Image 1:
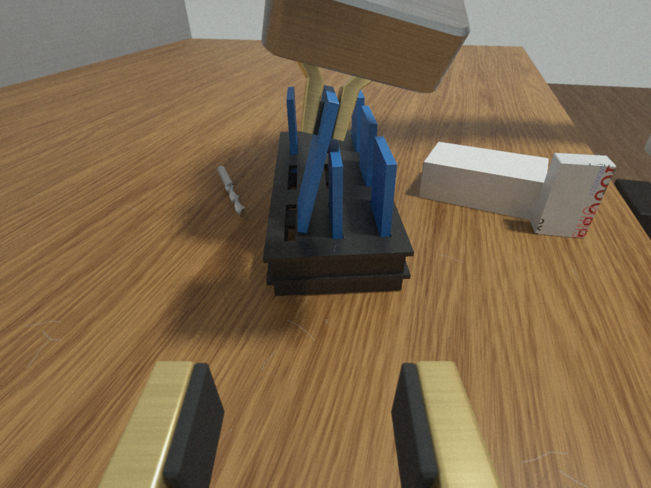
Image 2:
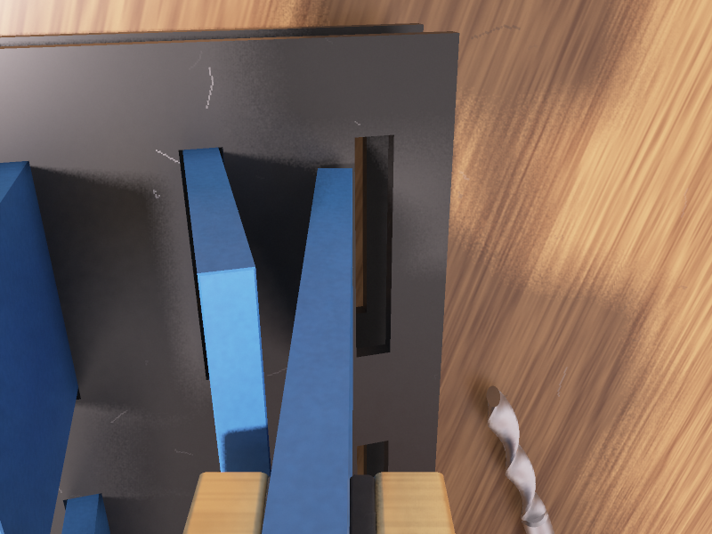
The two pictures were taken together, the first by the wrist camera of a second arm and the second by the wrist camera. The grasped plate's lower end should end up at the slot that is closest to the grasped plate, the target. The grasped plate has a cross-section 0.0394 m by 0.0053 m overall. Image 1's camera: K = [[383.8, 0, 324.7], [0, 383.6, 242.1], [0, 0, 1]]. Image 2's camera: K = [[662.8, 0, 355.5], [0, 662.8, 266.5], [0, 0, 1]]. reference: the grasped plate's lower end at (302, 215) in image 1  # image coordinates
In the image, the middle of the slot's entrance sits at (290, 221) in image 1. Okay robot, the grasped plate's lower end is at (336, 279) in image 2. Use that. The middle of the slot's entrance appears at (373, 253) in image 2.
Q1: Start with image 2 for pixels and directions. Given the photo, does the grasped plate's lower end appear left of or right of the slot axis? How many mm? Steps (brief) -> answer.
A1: Tip at (336, 279), slot at (373, 253)
Gap along the axis ≈ 1.8 mm
Pushed straight in, it lands at (334, 275)
Its miss has a component of 39.7 px left
Scale that way ≈ 5.7 px/mm
Offset = 39.7 / 5.7 = 7.0 mm
So: Left, 7.0 mm
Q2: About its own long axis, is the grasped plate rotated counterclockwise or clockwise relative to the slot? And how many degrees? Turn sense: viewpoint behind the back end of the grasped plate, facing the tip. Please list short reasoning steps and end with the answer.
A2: Across its tip, its midline runs from (321, 279) to (352, 279)
Matched to the slot, that would run from (321, 279) to (352, 279)
So it's rolled about 0°
So: 0 deg
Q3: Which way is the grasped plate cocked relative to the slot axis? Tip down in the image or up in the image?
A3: Up
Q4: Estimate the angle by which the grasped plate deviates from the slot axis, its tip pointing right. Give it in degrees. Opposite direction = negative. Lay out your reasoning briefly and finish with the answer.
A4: Tip at (336, 279)
50 mm back along its center line: (324, 516)
If it were straight, that would be at (451, 485)
The difference has a component of 123.9 px left
At about 9.58 px/mm, that's 123.9 / 9.58 = 12.9 mm
Its back end leans asin(12.9 / 50) = 15° that way, so its tip points right
So: 15
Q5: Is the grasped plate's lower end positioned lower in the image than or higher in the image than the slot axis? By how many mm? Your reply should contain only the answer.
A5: Lower, 3.2 mm
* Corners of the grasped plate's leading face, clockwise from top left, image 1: (297, 200), (305, 201), (306, 233), (297, 231)
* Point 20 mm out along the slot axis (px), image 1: (287, 191)
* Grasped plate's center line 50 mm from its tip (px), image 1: (321, 135)
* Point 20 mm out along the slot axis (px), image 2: (413, 307)
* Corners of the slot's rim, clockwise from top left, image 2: (354, 137), (394, 134), (390, 352), (356, 357)
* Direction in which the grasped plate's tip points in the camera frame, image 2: [0.00, -0.46, 0.89]
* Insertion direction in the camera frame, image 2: [-0.26, -0.40, 0.88]
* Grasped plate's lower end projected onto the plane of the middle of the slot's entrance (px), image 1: (302, 218)
